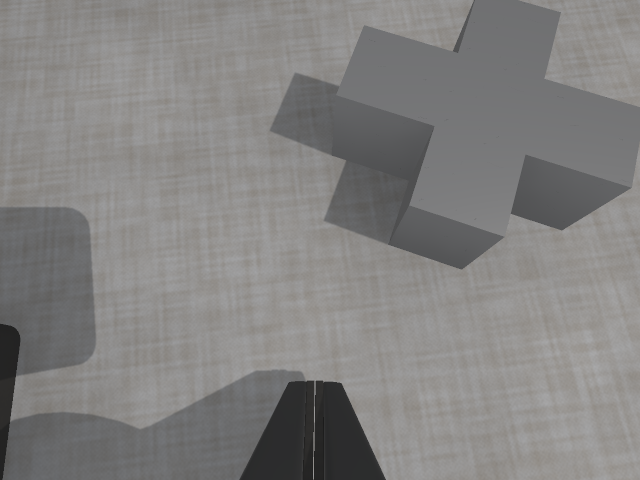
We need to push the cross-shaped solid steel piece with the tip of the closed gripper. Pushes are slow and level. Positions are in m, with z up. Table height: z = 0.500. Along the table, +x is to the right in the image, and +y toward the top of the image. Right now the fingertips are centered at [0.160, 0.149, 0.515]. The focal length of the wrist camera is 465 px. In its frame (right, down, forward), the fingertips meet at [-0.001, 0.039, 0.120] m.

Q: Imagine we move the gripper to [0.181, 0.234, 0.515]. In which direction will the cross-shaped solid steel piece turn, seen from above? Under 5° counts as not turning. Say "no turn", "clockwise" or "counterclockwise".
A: clockwise

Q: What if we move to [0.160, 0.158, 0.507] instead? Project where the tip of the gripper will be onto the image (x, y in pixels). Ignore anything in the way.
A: [315, 354]
